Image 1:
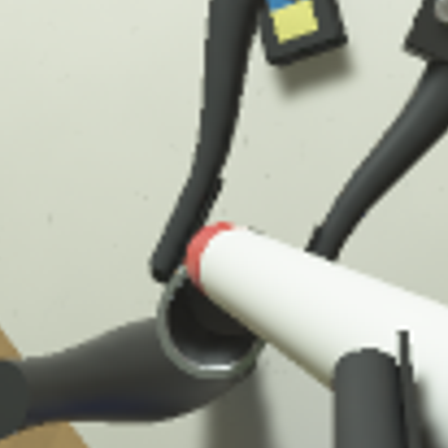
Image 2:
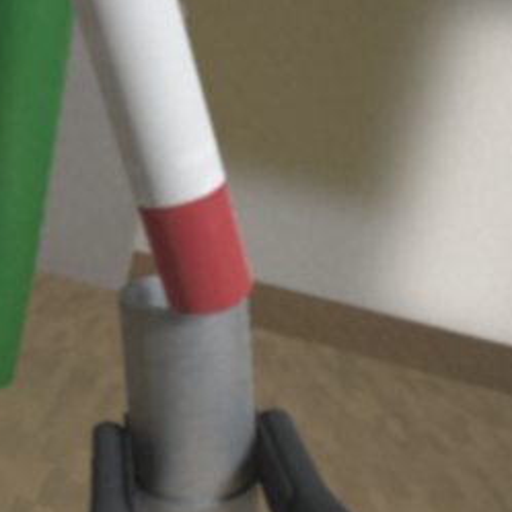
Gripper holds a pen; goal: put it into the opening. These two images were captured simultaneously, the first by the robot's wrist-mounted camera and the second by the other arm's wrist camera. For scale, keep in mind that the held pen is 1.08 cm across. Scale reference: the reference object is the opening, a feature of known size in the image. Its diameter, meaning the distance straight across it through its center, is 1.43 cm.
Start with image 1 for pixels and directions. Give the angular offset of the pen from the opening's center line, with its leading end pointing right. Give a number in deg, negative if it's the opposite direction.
-15

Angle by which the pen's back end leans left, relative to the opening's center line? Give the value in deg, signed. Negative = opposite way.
-15

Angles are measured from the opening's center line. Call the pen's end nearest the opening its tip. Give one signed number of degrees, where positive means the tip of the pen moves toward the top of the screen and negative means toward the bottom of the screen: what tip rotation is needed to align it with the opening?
3

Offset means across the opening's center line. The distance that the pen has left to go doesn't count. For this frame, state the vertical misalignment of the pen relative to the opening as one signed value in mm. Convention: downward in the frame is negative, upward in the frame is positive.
+9 mm

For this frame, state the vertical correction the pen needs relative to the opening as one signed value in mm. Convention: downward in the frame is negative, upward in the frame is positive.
-9 mm
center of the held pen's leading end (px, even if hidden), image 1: (220, 259)
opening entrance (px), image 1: (214, 318)
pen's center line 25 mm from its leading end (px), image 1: (250, 275)
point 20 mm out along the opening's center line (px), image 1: (198, 346)
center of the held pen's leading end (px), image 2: (210, 297)
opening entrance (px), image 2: (181, 289)
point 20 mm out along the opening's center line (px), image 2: (170, 144)
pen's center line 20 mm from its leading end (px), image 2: (166, 147)
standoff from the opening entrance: 1 mm
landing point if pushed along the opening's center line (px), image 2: (211, 307)
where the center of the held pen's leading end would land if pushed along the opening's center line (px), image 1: (221, 257)

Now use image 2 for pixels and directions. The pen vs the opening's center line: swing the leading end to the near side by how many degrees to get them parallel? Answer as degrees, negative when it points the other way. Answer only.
10

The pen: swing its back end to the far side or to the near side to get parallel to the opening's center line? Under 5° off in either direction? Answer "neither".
far side
